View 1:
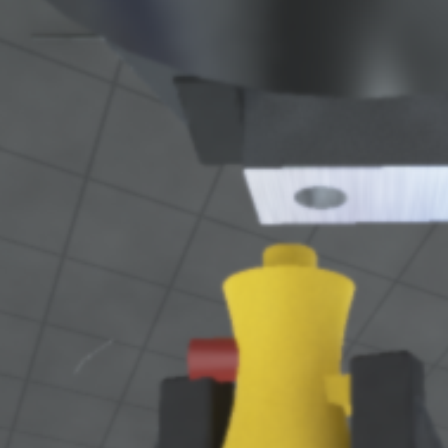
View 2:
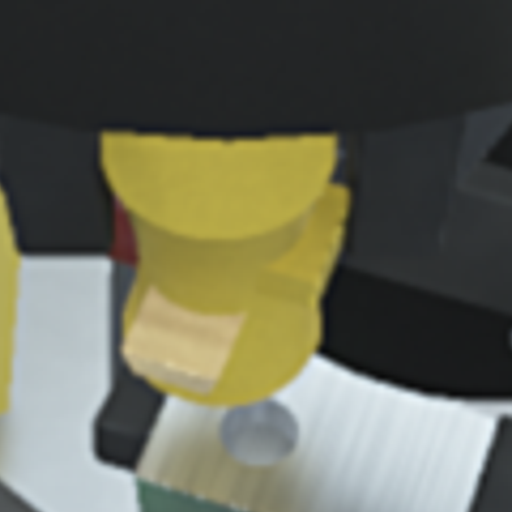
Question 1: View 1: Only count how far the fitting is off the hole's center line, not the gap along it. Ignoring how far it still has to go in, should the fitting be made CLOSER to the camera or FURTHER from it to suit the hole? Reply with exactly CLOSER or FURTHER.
FURTHER
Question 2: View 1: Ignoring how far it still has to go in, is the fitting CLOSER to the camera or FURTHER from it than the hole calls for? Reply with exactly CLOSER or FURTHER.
CLOSER
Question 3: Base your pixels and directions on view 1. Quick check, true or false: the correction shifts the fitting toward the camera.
False
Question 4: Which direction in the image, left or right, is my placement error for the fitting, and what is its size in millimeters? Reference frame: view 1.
Left, 4.6 mm
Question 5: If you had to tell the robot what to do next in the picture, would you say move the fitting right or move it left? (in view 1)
I'd say move it right.
